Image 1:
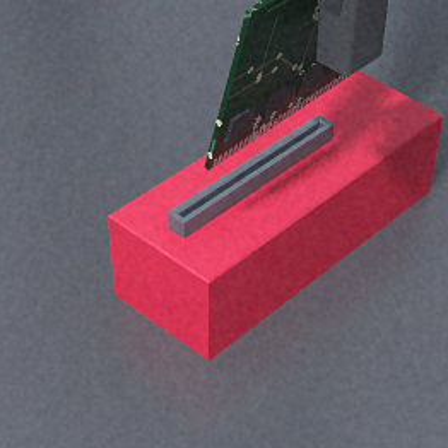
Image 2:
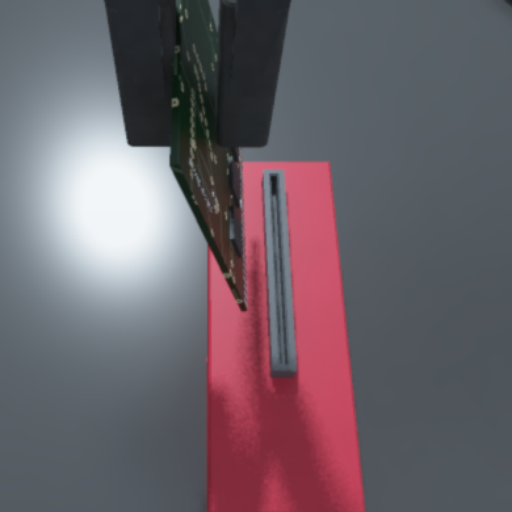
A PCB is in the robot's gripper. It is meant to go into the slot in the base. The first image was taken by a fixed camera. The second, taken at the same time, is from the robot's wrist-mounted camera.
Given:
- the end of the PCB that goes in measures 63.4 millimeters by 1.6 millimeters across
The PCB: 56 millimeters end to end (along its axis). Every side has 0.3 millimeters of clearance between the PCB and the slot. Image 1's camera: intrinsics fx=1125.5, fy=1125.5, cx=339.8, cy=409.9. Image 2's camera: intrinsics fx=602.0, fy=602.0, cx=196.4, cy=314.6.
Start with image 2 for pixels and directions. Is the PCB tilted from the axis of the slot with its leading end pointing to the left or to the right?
right
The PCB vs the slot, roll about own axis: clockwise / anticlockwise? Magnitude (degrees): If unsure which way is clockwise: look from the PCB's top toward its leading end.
0°
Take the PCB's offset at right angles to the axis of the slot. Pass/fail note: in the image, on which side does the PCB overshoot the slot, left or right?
Left
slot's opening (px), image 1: (255, 165)
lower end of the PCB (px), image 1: (284, 117)
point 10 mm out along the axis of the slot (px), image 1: (255, 138)
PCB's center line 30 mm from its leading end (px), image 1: (310, 38)
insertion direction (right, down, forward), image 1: [-0.08, 0.64, 0.76]
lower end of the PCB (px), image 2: (241, 203)
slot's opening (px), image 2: (278, 262)
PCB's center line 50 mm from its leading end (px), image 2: (186, 51)
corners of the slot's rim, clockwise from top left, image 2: (270, 176), (277, 176), (288, 361), (280, 361)
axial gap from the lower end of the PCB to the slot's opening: 26 mm
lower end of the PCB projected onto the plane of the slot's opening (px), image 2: (235, 252)
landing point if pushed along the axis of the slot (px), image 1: (280, 189)
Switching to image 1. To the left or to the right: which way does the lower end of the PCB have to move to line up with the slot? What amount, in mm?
left, 8 mm
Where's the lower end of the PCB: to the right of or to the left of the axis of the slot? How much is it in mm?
right, 8 mm
